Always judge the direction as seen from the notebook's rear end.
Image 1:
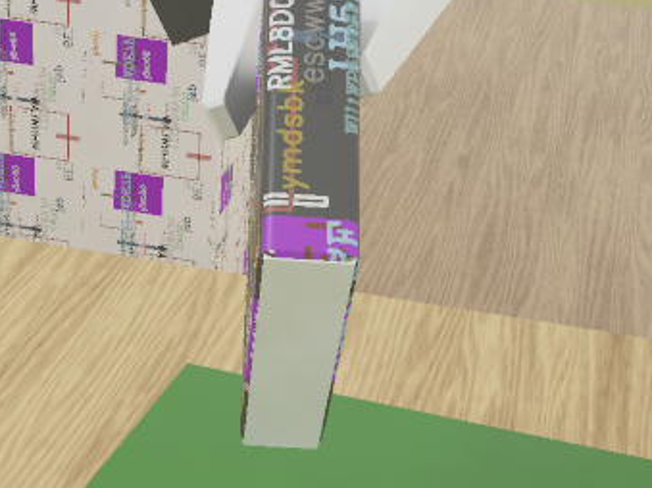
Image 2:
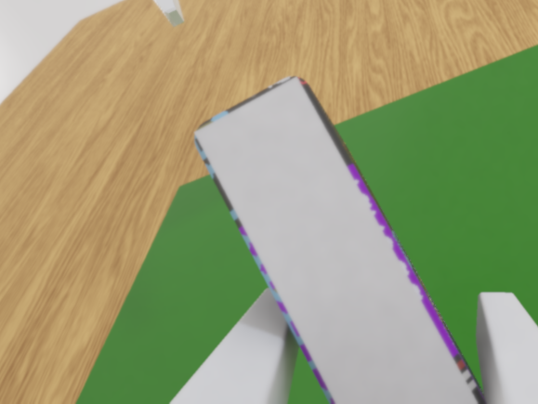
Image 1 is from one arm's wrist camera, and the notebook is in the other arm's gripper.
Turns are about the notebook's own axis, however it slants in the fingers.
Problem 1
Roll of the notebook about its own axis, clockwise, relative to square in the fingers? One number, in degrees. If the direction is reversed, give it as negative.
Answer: -31
